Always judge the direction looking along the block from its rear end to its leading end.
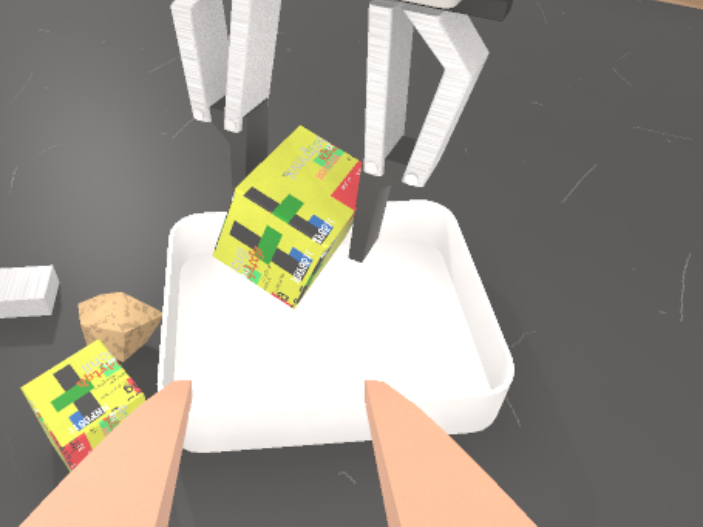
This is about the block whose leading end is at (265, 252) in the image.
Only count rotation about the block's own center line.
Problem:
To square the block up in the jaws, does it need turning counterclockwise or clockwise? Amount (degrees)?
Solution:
clockwise, 17 deg
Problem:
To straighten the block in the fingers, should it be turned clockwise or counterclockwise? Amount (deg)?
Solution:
clockwise, 17 deg
